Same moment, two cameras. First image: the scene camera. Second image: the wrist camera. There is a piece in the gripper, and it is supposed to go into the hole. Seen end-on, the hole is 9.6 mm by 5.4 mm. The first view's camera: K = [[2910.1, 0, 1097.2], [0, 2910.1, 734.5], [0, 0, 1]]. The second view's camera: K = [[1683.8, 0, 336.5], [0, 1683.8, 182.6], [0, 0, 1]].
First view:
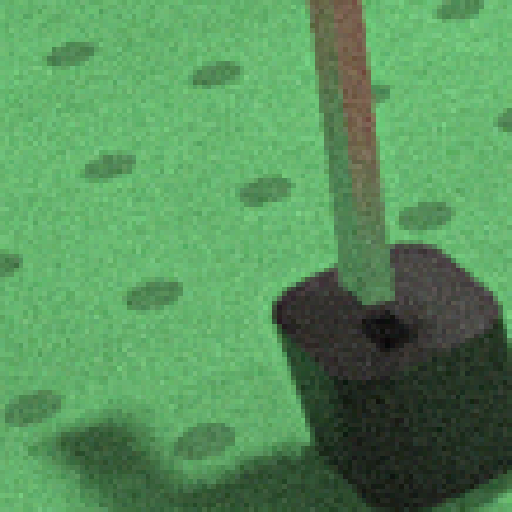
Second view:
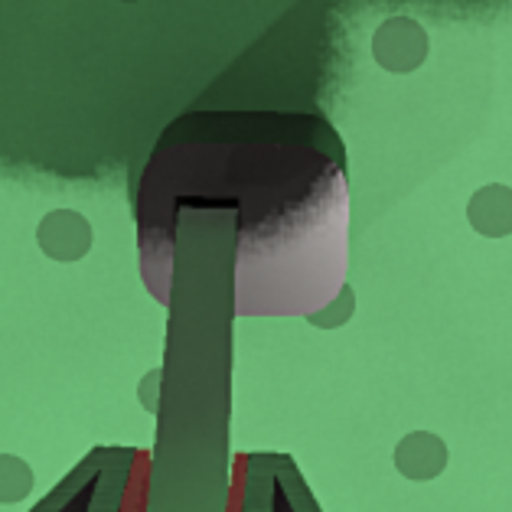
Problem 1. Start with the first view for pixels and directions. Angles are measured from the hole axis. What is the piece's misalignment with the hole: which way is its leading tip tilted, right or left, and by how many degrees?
Left, 9 degrees

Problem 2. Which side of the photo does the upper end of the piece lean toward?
The right.

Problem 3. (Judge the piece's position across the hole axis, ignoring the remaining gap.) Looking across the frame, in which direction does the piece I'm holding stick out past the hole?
To the left.

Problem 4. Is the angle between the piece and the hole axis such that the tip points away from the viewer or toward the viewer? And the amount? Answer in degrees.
Toward, 6°
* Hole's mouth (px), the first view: (386, 331)
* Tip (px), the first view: (367, 290)
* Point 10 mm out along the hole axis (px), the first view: (368, 270)
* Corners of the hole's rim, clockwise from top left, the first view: (353, 324), (387, 309), (418, 337), (384, 353)
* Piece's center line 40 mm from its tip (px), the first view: (335, 10)
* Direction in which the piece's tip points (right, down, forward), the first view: [-0.04, 0.83, 0.56]
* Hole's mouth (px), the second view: (207, 214)
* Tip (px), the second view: (207, 221)
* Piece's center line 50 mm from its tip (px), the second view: (195, 408)
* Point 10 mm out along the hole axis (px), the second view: (202, 232)
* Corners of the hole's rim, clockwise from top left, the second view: (175, 195), (239, 197), (239, 231), (175, 230)
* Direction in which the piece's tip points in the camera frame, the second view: [-0.04, -0.42, 0.91]
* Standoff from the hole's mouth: 7 mm
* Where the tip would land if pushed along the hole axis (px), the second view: (211, 209)
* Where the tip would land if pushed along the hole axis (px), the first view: (379, 331)

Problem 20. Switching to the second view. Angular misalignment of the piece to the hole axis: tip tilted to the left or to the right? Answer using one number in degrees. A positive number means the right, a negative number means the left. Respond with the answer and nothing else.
-5

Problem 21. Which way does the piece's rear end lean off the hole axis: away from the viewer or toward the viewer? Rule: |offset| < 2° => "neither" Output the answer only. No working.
Away
